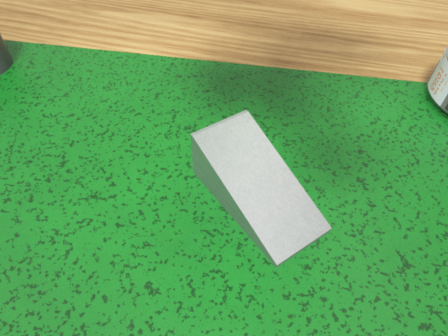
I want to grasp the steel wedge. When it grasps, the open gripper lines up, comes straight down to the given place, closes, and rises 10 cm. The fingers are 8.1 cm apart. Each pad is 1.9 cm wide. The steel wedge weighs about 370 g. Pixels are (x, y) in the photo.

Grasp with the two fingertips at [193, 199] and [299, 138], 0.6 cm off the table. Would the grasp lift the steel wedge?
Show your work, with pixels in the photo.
Way in: clear.
The fingers overlap it by 2.0 cm from their tips.
Width at the pads: 3.7 cm
Once gripped, the pads press on it head-on.
Weight: about 370 g
Center of mass: [247, 176], 0.7 cm horizontally from the middle of where it's gripped
The pads can hold that.
Answer: Yes.
